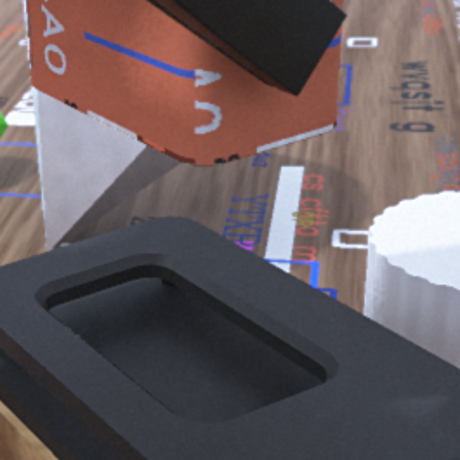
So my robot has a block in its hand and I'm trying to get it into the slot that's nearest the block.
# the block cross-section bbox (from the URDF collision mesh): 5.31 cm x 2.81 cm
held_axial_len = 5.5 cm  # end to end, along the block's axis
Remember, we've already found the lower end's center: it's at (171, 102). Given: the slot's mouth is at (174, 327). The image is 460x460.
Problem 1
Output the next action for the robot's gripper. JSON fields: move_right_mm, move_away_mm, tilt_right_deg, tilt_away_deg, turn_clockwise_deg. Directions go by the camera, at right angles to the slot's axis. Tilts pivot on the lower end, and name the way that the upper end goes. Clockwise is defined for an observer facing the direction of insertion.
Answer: {"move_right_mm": 0.0, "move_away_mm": 0.3, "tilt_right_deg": 0, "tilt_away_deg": 0, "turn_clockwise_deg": 0}
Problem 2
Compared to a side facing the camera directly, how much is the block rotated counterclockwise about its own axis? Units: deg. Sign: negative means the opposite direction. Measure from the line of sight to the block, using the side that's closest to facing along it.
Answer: 35
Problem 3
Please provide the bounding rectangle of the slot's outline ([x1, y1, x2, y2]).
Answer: [33, 252, 342, 423]
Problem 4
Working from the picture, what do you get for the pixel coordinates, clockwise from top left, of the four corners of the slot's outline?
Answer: (33, 291), (156, 252), (342, 368), (199, 423)
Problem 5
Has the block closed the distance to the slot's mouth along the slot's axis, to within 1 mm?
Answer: no
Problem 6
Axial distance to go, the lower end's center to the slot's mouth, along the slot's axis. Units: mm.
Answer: 44 mm
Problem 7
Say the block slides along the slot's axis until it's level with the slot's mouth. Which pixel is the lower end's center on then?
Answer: (174, 328)
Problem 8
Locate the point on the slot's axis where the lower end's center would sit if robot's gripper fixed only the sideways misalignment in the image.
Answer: (171, 102)
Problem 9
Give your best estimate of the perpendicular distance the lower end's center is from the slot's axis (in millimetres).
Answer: 0 mm
